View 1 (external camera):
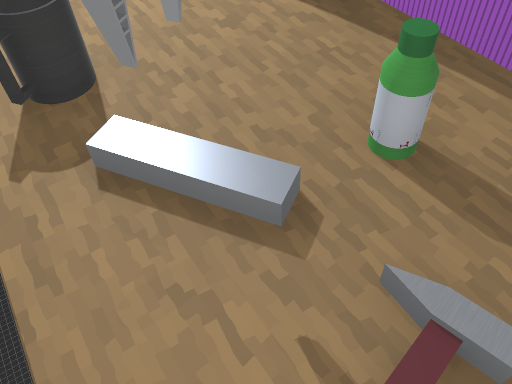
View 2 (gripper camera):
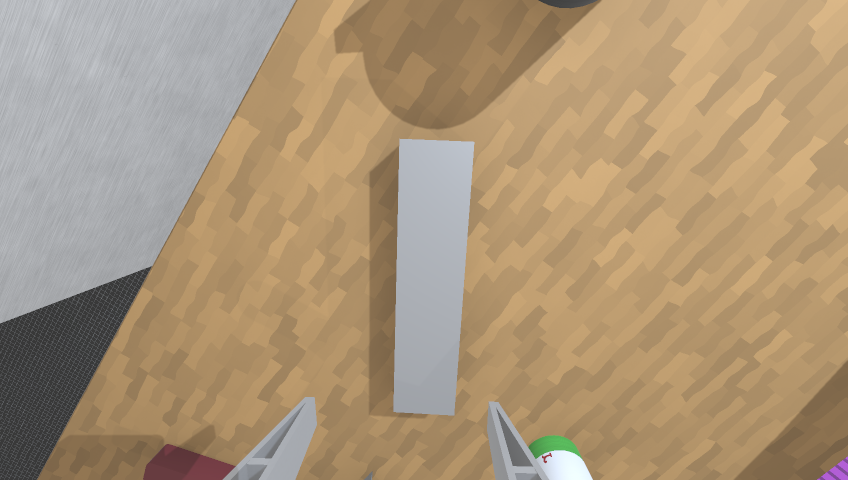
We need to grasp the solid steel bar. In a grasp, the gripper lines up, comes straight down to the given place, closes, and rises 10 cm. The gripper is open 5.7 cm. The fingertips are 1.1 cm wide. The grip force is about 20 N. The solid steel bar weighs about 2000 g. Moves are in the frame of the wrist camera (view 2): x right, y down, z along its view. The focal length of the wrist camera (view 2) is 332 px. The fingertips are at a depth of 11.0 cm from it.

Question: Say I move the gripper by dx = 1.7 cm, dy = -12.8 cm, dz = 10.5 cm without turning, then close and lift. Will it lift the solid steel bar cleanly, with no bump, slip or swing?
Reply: No.

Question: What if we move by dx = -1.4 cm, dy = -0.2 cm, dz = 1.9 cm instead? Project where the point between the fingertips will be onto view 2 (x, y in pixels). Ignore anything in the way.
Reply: [369, 383]

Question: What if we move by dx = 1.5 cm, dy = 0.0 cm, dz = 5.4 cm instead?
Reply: [439, 355]
